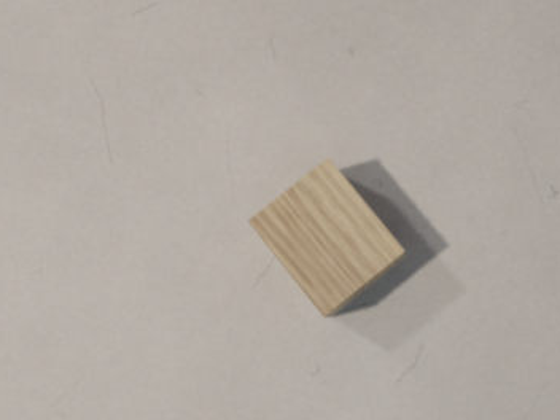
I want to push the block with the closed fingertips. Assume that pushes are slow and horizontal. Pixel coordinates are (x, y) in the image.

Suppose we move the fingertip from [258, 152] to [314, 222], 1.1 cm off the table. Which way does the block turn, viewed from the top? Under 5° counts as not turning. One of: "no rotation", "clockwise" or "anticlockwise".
no rotation
